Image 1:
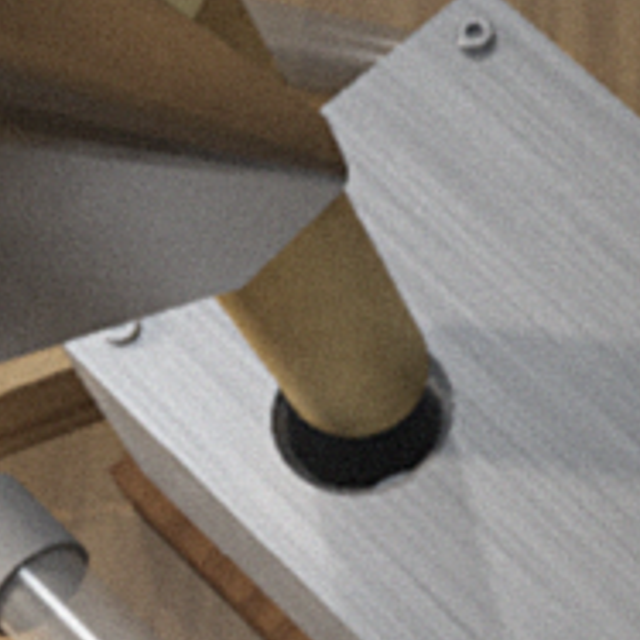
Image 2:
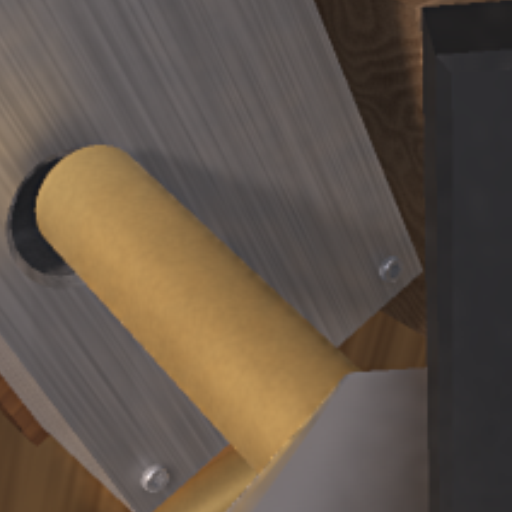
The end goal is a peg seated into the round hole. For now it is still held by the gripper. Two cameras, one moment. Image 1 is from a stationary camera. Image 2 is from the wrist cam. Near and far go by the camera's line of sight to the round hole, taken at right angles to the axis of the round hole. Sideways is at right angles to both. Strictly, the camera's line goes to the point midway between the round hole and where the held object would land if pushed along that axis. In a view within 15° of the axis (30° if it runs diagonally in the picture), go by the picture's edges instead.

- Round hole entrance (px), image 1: (362, 412)
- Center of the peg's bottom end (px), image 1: (356, 365)
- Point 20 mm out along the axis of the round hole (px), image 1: (320, 320)
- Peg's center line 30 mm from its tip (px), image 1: (288, 259)
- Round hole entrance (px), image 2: (73, 219)
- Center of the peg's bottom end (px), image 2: (90, 200)
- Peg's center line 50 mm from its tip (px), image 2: (303, 416)
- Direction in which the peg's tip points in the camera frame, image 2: [-0.54, -0.57, 0.62]
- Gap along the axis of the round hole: 3.3 mm
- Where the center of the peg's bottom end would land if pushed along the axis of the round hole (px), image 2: (78, 192)
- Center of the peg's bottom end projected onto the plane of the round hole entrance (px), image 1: (362, 380)
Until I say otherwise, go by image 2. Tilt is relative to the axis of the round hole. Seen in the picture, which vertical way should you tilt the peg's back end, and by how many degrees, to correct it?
Up, 8°
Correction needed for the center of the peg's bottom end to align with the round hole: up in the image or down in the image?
Down
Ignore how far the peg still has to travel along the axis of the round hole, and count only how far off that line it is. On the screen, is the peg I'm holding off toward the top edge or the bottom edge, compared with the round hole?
top
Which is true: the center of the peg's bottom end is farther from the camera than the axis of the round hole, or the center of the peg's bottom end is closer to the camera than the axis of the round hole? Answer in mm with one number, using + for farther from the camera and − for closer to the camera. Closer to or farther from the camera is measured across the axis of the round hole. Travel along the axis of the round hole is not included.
-1.8
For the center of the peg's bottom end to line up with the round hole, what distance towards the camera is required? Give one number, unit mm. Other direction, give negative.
-1.8
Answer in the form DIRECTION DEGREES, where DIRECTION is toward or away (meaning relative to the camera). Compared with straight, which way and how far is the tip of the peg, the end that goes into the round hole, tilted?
toward 4
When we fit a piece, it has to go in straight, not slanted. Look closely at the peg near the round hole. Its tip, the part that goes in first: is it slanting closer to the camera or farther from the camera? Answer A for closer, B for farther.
A
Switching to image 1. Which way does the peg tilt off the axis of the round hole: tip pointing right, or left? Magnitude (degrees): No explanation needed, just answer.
Right, 3°
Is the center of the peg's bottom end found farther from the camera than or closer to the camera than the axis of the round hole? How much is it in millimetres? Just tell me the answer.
Farther, 3.5 mm
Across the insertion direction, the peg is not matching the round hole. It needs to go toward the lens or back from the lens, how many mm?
Toward the lens, 3.5 mm.
